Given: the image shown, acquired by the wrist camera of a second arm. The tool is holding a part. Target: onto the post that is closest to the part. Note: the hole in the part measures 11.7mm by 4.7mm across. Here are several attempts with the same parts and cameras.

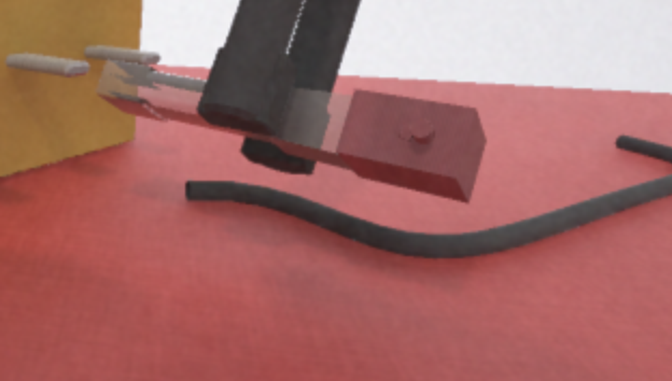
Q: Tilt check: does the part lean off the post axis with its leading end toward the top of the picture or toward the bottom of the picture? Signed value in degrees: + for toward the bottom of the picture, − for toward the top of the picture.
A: -1
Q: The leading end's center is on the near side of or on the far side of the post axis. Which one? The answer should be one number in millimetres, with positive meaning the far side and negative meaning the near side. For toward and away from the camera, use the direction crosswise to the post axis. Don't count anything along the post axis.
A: 3.4

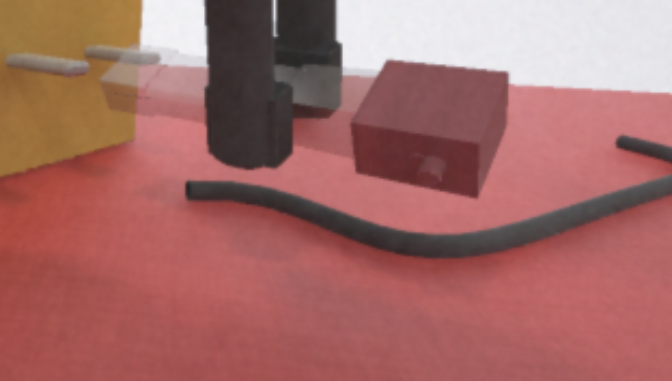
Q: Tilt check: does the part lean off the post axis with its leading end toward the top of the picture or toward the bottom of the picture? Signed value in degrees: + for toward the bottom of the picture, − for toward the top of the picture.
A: 0
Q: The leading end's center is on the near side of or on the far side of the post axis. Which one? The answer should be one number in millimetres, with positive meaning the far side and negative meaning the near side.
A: 0.0

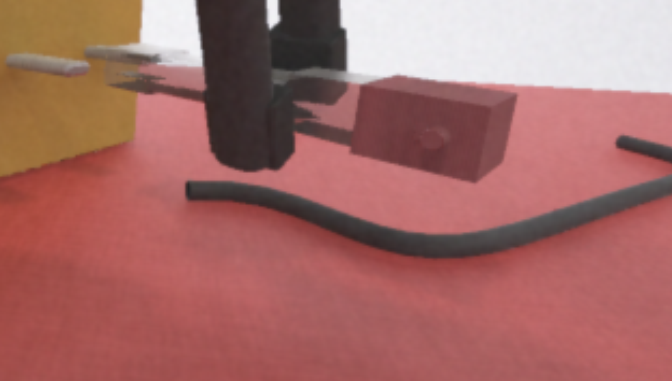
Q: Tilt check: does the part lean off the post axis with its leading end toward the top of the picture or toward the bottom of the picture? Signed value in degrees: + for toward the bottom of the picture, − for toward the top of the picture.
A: -2
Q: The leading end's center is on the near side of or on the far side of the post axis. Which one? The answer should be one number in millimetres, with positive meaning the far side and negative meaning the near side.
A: -0.8

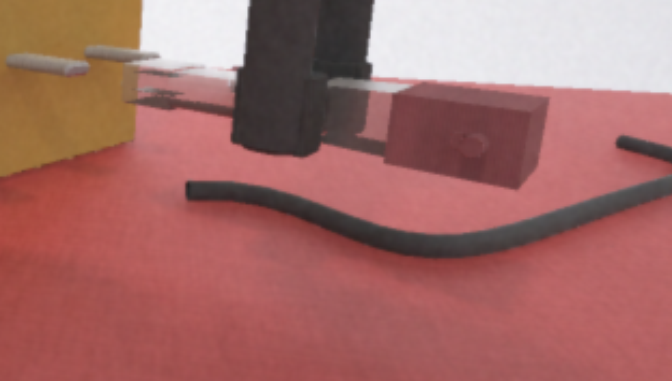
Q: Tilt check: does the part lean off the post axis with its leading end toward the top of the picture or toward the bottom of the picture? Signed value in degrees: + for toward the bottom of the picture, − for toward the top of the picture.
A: 0
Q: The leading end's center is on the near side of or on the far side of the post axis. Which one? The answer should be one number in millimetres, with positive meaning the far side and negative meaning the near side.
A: 0.0

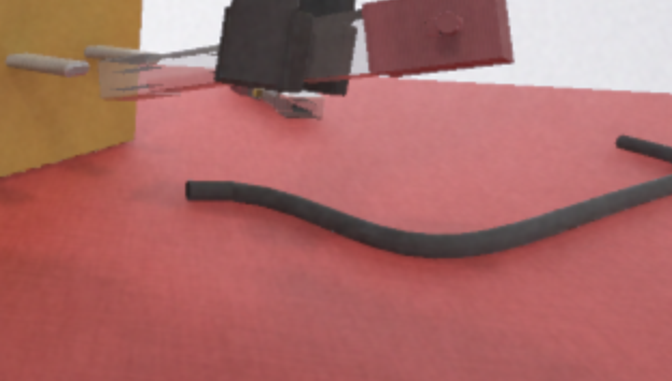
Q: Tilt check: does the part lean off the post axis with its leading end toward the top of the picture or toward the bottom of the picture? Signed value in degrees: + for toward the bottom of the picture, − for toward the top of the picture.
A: 15
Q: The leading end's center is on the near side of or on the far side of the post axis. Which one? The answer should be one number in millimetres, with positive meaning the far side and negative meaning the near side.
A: -3.3

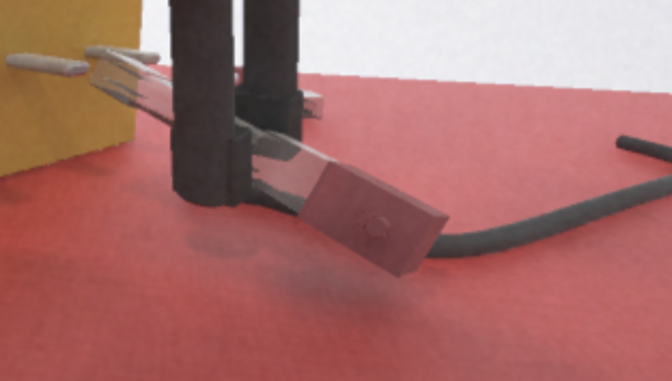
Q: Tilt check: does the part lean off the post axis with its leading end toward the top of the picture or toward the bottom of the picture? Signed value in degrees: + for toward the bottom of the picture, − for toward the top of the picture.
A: -17
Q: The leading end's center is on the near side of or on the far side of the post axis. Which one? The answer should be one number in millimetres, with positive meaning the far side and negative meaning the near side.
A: 2.0

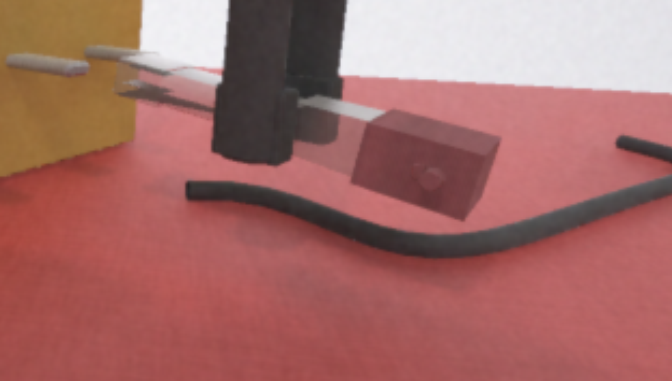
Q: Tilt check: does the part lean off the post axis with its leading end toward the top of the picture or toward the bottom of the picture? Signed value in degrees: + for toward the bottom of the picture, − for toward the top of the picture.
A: -7
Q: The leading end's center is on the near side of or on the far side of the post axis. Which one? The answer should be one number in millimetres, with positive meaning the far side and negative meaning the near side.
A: 7.1

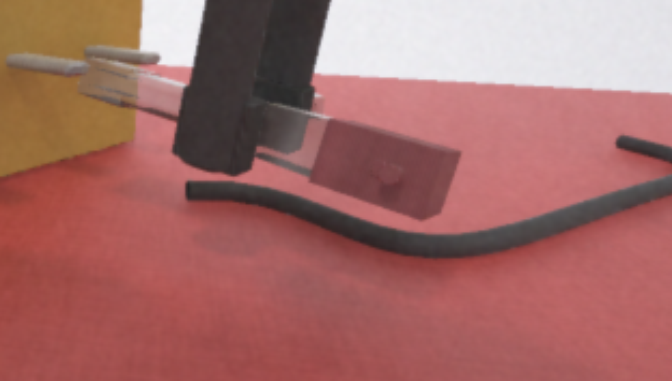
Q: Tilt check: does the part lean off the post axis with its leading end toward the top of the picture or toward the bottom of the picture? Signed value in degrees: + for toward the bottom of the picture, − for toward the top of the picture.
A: -7
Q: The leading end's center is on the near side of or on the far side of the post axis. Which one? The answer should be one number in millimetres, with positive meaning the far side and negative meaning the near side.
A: -1.2
